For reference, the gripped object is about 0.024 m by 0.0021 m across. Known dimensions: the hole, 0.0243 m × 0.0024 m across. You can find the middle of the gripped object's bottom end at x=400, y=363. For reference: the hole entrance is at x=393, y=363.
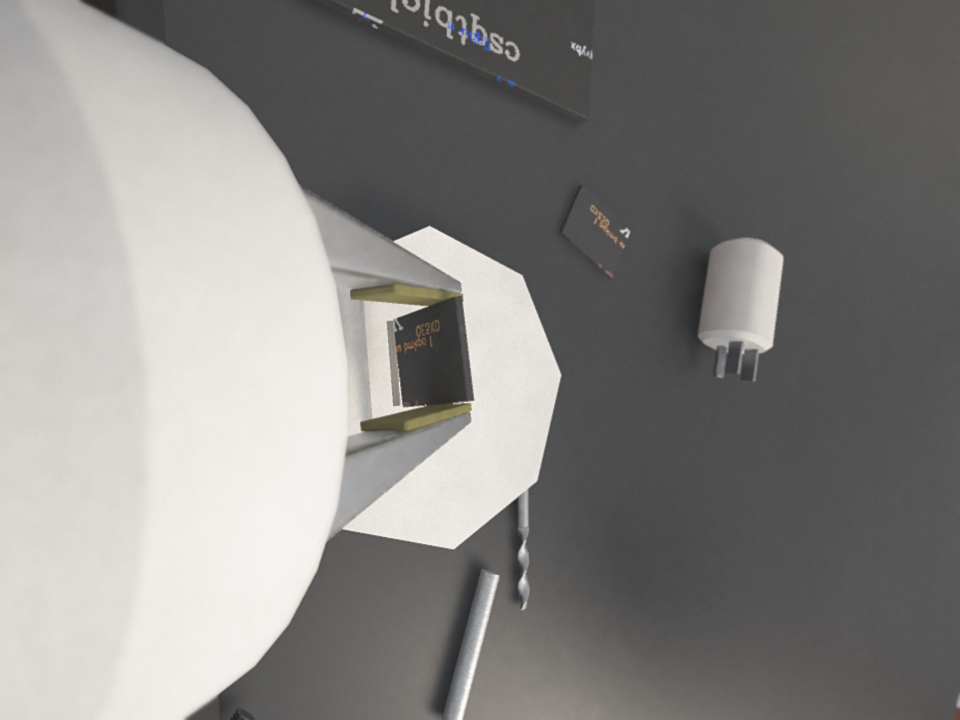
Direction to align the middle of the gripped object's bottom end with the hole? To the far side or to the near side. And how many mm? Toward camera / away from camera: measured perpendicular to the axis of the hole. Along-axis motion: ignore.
1.8 mm to the far side
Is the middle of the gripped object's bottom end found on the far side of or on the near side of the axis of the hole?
near side
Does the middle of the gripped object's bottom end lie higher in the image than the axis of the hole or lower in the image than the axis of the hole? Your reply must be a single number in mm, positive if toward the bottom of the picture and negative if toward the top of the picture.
0.1
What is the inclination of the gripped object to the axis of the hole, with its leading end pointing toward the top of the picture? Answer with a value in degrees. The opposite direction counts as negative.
-4
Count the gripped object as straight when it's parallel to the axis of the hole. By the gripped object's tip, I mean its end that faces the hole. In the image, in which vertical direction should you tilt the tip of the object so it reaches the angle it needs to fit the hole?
Up
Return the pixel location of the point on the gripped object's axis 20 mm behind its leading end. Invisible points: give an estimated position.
x=438, y=354
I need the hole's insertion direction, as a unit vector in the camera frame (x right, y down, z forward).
[-0.57, 0.03, 0.82]
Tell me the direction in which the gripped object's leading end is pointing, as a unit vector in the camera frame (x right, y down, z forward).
[-0.56, 0.11, 0.82]
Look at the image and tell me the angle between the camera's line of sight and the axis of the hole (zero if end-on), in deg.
27
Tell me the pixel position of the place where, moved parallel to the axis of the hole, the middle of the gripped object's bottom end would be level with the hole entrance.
x=387, y=363
